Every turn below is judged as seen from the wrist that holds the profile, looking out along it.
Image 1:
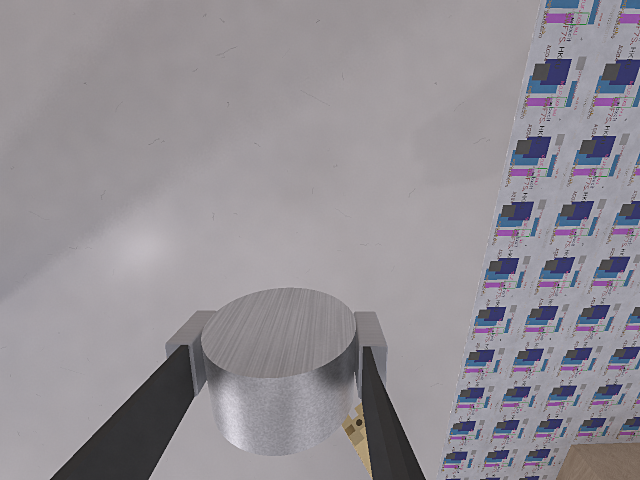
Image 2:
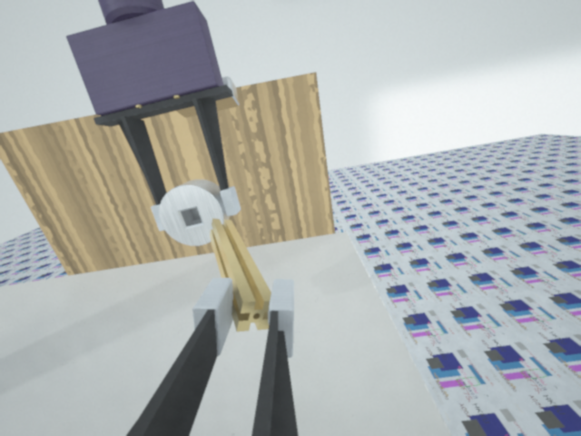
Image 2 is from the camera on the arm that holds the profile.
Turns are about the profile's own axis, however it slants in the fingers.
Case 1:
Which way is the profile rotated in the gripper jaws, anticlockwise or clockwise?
Clockwise
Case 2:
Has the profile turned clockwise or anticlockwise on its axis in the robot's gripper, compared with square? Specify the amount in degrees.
Clockwise, 13.8°
